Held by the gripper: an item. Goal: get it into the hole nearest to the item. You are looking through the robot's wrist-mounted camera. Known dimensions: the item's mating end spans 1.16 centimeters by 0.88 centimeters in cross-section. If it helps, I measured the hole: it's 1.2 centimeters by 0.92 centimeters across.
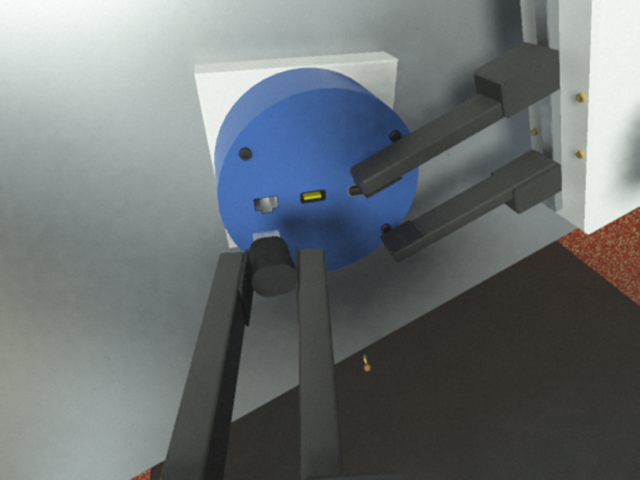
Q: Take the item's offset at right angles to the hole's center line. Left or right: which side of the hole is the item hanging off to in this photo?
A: left

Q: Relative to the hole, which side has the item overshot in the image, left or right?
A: Left

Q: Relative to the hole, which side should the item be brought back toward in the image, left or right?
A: Right

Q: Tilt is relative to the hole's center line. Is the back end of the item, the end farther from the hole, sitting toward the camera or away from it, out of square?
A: Toward the camera

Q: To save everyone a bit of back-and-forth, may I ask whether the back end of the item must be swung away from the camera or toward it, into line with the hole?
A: Away

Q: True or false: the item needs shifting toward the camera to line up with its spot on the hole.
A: False
